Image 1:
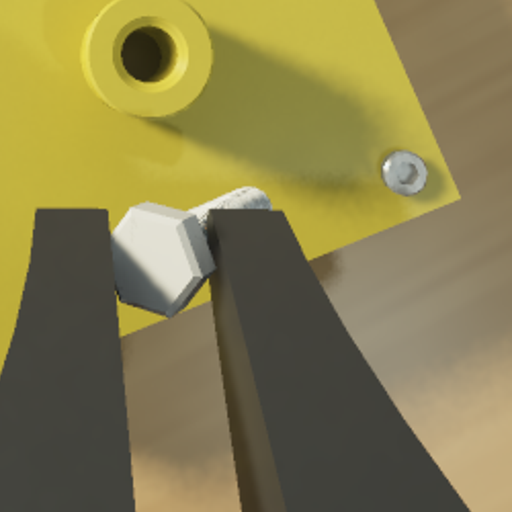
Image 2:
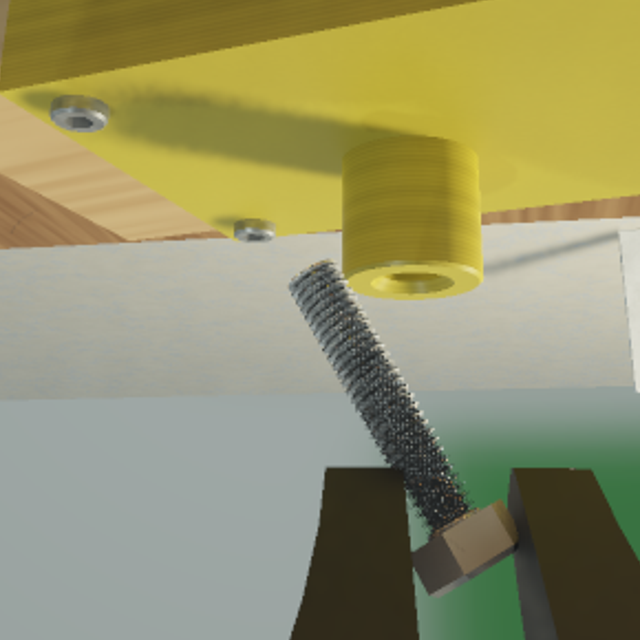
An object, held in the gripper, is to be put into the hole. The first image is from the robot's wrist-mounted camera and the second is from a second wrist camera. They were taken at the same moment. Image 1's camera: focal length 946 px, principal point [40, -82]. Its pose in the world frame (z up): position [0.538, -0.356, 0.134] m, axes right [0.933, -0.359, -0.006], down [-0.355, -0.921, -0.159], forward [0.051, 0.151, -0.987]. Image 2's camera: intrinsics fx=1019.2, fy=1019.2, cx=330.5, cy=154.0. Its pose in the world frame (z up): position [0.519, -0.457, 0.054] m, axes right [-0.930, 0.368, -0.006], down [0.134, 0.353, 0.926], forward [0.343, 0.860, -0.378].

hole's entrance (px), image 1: [150, 54]
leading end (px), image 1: [251, 210]
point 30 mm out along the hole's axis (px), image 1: [190, 47]
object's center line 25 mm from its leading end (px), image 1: [160, 256]
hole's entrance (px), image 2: [412, 283]
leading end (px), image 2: [311, 273]
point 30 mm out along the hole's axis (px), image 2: [420, 598]
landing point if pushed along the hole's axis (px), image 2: [311, 234]
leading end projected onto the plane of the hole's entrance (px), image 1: [244, 205]
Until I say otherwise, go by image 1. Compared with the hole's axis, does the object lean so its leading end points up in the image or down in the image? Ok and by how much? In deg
up, 2°
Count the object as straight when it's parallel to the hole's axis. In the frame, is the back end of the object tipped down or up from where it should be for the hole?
down
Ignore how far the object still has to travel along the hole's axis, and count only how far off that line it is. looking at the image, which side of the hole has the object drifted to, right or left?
right
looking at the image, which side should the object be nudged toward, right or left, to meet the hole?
left
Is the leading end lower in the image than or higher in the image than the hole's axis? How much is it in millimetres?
lower, 16.5 mm
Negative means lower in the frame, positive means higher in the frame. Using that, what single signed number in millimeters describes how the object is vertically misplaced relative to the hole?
-16.5 mm
